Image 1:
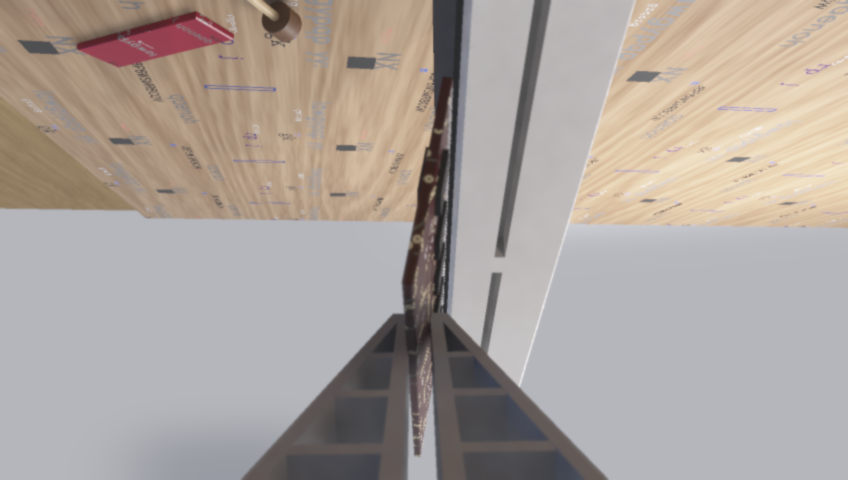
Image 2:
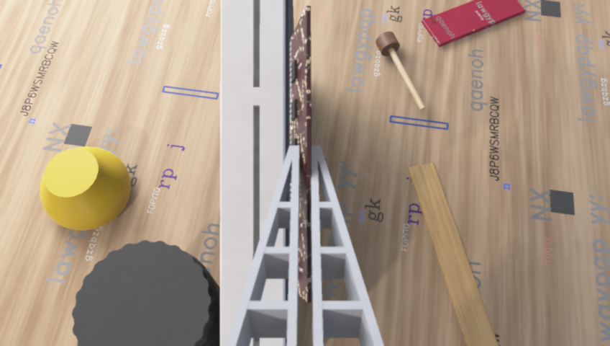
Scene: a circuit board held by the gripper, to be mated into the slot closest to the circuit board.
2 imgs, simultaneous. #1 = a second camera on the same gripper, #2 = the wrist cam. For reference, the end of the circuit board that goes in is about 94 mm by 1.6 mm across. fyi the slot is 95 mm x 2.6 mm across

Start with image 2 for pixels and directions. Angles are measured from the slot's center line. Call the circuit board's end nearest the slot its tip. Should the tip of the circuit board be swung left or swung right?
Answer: It should be swung right.
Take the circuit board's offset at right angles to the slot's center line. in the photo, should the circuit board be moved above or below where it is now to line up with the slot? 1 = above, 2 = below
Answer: 2
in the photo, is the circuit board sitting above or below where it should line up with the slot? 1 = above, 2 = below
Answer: 1
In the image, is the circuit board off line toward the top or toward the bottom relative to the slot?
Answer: Toward the top
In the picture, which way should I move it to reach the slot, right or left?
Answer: left
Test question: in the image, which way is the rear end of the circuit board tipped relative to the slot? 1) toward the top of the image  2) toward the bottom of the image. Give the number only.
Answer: 1
